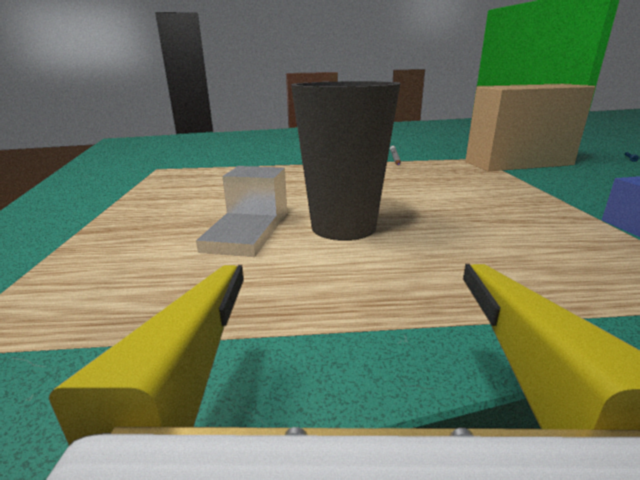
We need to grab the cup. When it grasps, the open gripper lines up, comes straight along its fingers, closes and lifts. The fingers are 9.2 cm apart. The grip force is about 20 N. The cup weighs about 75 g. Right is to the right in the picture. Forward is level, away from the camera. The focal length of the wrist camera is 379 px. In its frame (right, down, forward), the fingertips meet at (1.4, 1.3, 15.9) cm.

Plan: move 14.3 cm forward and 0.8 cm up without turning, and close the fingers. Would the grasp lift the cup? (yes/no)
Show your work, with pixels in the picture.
Open fingertips: (276, 167) and (398, 166)
Their height above the table: 5.2 cm
Way in: clear.
The fingers overlap it by 2.5 cm from their tips.
Width at the pads: 6.2 cm
Once gripped, the pads press on it about 10° from head-on.
Weight: about 75 g
Center of mass: (344, 163)
The pads can hold that.
Answer: yes

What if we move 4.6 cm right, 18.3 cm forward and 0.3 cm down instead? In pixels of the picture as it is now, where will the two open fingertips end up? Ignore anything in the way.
(335, 167) and (443, 166)

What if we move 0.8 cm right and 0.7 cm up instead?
(261, 256) and (486, 255)
